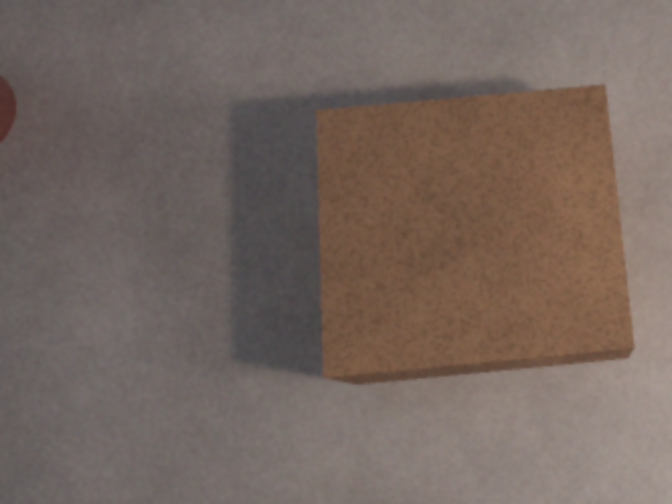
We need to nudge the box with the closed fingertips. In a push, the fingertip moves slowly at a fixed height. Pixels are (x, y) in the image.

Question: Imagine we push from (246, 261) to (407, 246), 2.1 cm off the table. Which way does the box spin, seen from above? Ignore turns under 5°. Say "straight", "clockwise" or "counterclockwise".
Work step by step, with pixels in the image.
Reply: In the image, it goes mostly right.
The center of mass is at (477, 238).
The push's line passes through the center of mass.
Pushing right, through the center of mass, slides it with almost no turn.
Answer: straight
